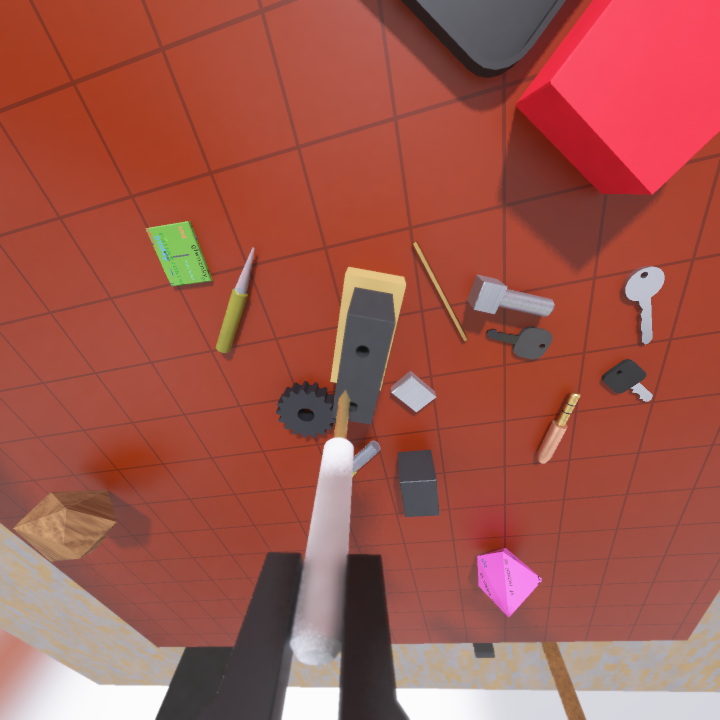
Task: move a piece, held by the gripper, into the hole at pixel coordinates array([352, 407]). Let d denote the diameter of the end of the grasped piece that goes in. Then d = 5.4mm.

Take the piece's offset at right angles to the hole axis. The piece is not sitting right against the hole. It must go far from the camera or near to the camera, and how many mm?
Far from the camera, by 12 mm.
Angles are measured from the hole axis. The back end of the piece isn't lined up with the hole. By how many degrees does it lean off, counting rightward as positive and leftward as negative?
+2°
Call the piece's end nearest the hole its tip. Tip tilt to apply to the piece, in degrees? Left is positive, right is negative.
-2°
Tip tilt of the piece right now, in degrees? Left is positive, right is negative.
+2°
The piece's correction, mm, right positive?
5 mm
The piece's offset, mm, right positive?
-5 mm
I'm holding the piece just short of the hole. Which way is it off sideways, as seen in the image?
Left.
